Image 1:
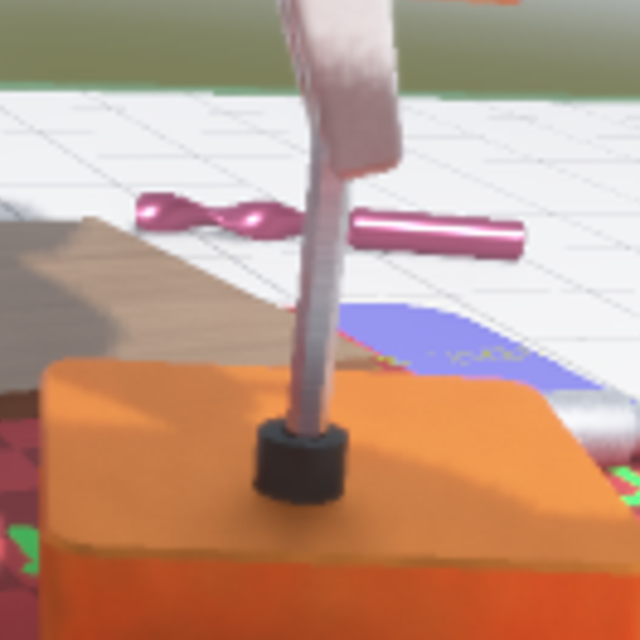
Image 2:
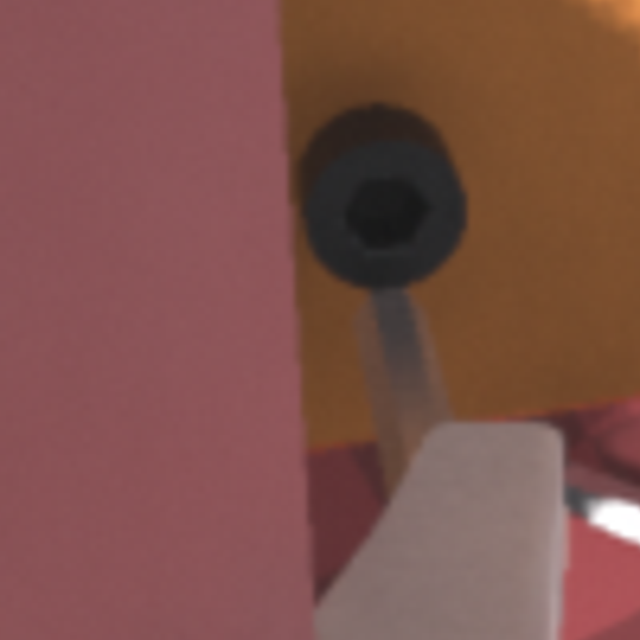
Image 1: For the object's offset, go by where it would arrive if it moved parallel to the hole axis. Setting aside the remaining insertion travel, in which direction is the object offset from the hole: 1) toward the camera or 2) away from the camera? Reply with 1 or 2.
1
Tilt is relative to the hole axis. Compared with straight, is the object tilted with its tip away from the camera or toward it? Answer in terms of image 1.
It's tilted with its tip away from the camera.
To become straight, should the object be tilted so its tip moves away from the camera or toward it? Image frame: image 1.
It should be tilted so its tip moves toward the camera.
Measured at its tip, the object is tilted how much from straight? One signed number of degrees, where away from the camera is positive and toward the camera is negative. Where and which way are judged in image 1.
+4°
